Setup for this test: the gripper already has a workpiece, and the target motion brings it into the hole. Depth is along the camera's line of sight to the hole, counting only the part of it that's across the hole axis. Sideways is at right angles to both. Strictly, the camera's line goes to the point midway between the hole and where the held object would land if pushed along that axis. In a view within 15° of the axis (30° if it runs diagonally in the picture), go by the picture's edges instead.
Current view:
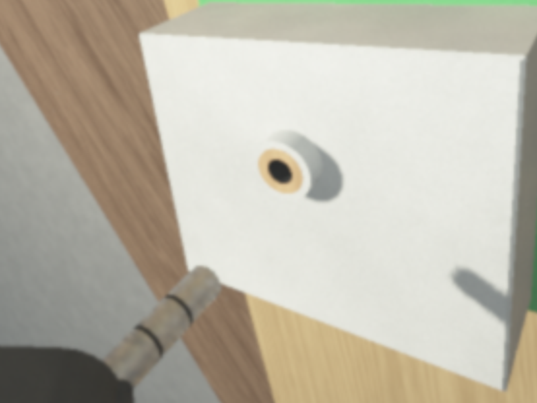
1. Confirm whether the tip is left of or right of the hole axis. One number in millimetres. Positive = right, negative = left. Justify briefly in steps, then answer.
Tip at (209, 276), hole at (279, 171)
Gap along the axis ≈ 34.9 mm
Pushed straight in, it lands at (300, 180)
Its miss has a component of 21.1 px right
Scale that way ≈ 4.49 px/mm
Offset = 21.1 / 4.49 = 4.7 mm
Answer: +4.7
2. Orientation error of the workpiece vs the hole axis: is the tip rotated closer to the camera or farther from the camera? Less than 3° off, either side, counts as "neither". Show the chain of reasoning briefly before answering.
Tip at (209, 276)
20 mm back along its center line: (133, 357)
If it were straight, that would be at (133, 357)
The difference has a component of 0.0 px farther from the camera
At about 2.85 px/mm, that's 0.0 / 2.85 = 0.0 mm
Its back end leans asin(0.0 / 20) = 0° that way
Answer: neither
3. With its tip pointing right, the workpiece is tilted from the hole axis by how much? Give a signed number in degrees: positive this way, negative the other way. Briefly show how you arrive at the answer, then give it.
Tip at (209, 276)
20 mm back along its center line: (133, 357)
If it were straight, that would be at (133, 357)
The difference has a component of 0.0 px left
At about 6.71 px/mm, that's 0.0 / 6.71 = 0.0 mm
Its back end leans asin(0.0 / 20) = 0° that way
Answer: 0
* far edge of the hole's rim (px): (272, 179)
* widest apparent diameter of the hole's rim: 30 px
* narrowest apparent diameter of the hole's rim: 21 px
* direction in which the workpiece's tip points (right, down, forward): [0.58, -0.38, 0.72]
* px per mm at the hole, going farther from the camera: 3.1
